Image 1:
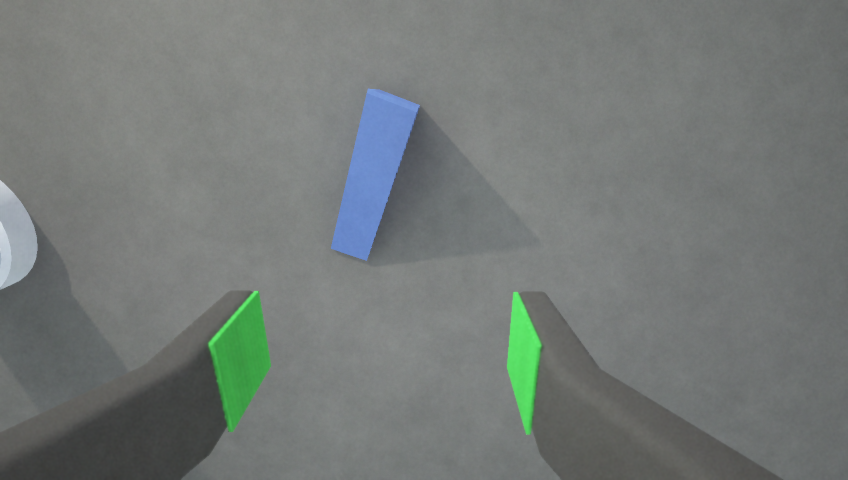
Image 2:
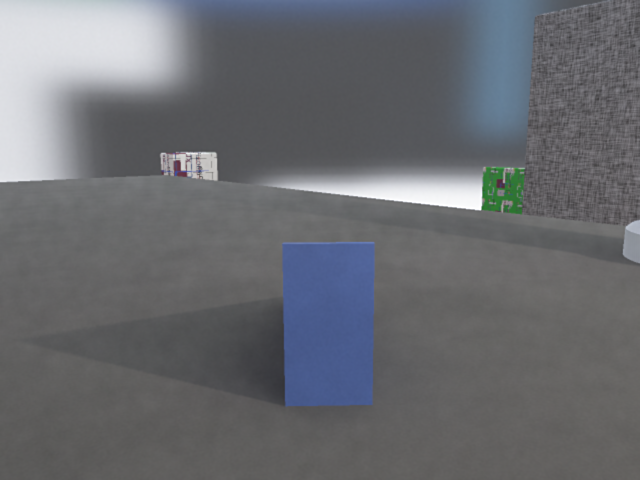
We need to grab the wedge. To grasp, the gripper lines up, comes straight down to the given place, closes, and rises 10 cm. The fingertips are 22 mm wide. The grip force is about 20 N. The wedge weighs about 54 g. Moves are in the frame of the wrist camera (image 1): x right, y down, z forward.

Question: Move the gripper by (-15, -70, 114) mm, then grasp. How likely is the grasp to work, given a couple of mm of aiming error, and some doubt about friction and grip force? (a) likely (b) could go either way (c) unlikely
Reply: a

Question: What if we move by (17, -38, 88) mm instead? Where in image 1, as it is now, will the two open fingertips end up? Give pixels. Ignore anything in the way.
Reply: (377, 206) and (505, 207)

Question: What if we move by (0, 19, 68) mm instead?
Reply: (330, 339) and (474, 340)
